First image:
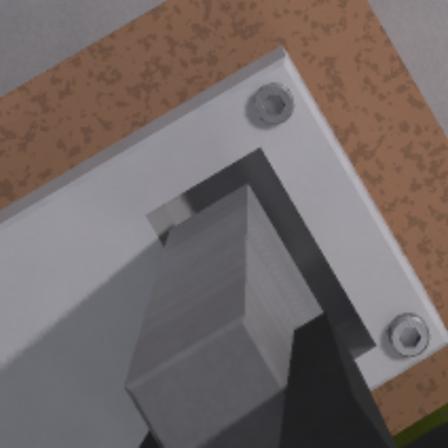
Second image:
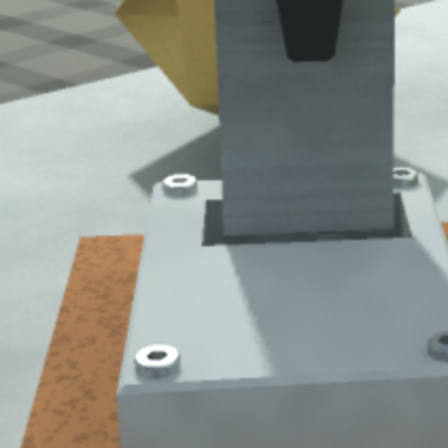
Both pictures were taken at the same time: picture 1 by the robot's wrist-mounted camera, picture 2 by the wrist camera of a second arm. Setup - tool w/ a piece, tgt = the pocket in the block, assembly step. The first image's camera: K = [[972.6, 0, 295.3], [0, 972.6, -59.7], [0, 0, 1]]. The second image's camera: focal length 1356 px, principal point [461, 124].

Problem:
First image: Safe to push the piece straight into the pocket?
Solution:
Yes. It's lined up and straight, so guide it straight in.
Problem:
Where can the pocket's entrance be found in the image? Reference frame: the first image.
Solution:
[261, 280]
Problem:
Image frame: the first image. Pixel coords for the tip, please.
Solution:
[256, 286]
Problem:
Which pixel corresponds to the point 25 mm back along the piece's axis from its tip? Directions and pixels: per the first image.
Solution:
[257, 350]
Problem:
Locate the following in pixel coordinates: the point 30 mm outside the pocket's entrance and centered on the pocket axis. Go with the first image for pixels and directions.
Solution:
[263, 358]
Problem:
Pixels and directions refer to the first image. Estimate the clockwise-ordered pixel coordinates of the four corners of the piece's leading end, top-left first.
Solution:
[175, 229], [246, 187], [337, 342], [267, 385]
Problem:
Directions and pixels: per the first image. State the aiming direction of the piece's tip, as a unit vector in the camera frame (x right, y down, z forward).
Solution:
[-0.04, 0.01, 1.00]
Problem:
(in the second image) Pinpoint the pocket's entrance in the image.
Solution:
[306, 218]
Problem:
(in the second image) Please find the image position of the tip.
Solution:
[308, 219]
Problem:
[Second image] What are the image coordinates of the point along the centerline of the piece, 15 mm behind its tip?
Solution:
[306, 144]
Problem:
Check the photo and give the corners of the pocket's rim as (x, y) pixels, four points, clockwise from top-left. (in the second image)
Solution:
[205, 199], [400, 192], [412, 237], [201, 246]
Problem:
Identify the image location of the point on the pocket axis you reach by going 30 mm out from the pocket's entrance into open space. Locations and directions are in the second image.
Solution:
[303, 64]
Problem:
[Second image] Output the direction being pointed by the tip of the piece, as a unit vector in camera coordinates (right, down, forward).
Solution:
[-0.02, 0.94, 0.33]
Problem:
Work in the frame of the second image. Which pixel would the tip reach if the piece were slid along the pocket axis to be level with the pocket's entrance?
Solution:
[308, 220]
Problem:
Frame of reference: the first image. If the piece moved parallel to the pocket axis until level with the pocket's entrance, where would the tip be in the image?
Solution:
[256, 285]
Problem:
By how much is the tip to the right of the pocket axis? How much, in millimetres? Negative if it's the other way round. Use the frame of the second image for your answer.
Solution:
+0.4
